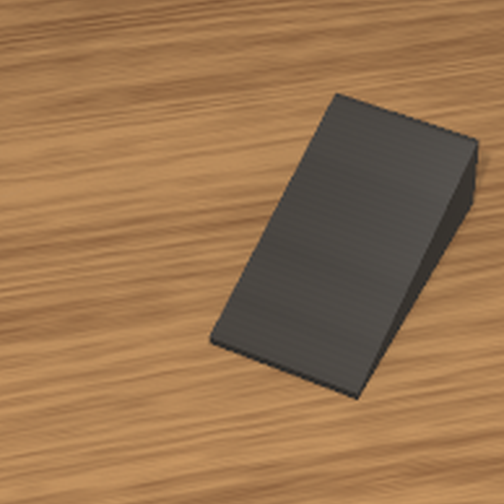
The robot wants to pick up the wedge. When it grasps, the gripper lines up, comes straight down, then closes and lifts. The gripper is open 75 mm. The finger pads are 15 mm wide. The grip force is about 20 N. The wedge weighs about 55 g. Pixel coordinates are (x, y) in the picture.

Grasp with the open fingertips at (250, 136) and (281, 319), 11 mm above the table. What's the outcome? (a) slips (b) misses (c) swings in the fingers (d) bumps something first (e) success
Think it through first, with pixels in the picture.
Way in: clear.
The fingers overlap it by 6 mm from their tips.
They meet a corner or a slope.
That's too steep for friction to hold.
Answer: a
